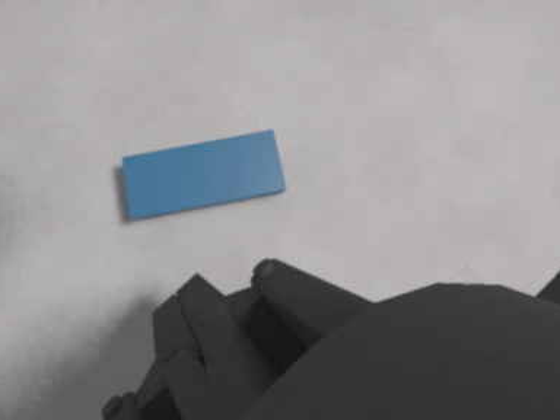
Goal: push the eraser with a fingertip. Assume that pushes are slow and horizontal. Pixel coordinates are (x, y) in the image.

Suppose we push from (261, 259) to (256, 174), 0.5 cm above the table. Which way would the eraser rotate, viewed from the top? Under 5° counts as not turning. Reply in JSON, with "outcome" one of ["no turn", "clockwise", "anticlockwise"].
{"outcome": "anticlockwise"}
